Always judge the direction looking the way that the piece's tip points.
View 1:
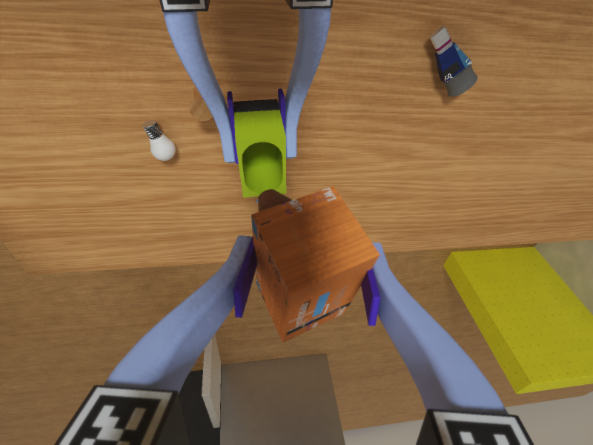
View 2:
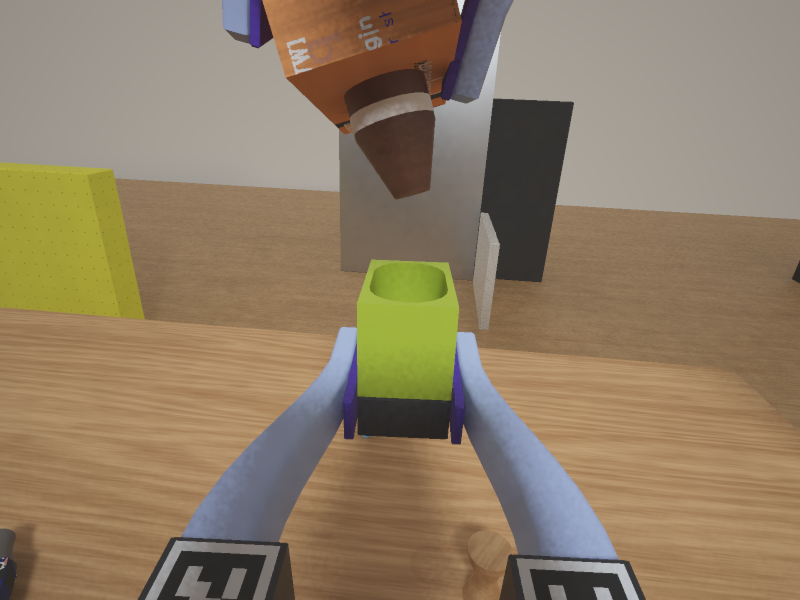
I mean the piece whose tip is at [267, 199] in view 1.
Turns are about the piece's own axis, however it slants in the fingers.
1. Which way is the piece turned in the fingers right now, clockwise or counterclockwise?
clockwise
